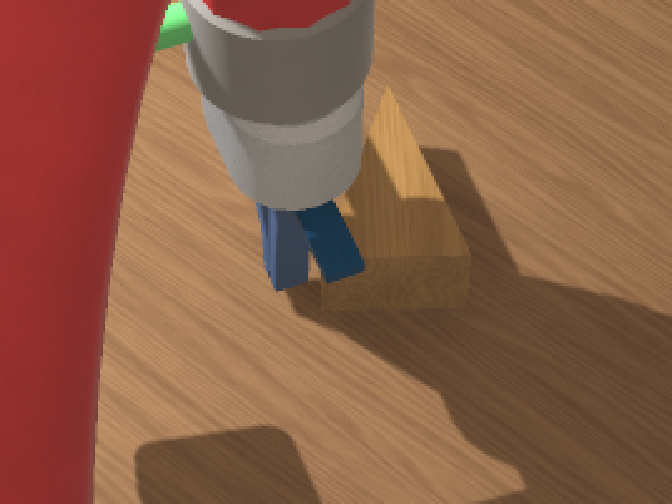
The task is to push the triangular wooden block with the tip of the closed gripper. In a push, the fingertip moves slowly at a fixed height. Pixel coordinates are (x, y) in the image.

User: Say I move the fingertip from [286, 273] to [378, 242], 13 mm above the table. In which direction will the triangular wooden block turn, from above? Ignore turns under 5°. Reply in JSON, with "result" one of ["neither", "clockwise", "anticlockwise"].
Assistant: {"result": "anticlockwise"}
